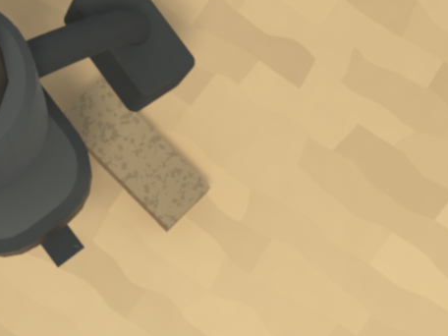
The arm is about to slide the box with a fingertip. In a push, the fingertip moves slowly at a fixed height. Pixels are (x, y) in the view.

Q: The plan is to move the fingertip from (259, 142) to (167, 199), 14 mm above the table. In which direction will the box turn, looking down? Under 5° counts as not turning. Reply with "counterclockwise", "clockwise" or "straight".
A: clockwise
